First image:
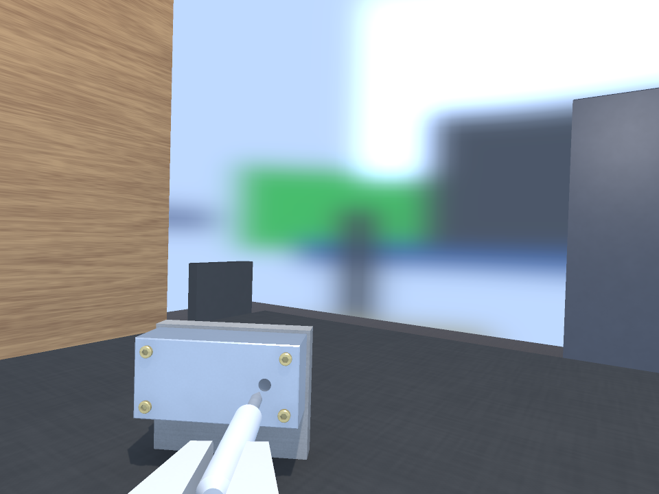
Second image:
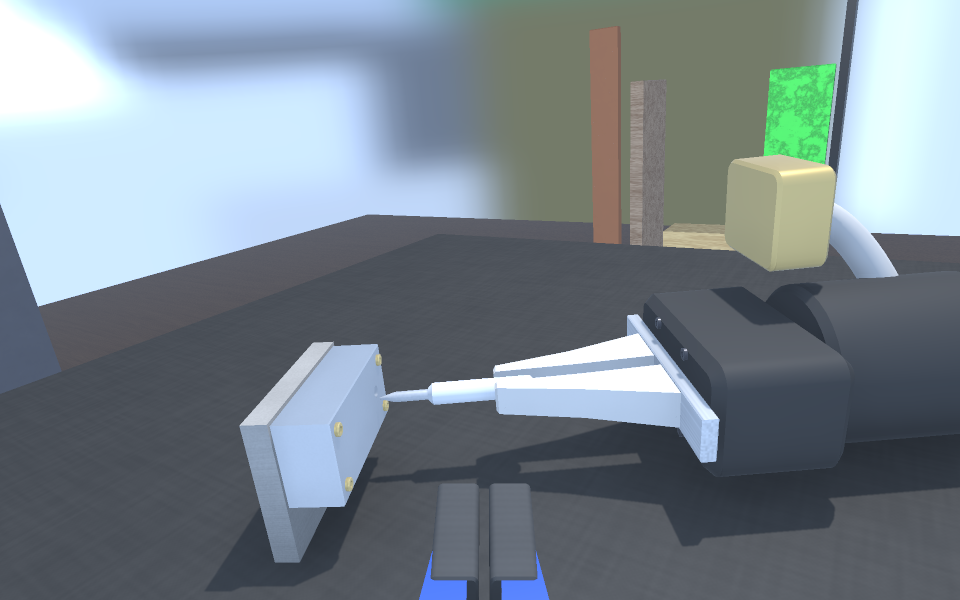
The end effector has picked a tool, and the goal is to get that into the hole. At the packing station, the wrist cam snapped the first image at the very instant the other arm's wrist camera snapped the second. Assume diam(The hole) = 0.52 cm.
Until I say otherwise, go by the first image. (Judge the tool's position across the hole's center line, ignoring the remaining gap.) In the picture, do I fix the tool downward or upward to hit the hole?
Fix it upward in the picture.

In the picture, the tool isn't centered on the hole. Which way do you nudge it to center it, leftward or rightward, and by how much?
Rightward, 1.8 mm

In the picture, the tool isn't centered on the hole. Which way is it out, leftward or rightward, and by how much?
Leftward, 1.8 mm

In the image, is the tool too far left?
Yes

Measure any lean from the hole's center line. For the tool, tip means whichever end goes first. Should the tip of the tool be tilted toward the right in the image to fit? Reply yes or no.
yes
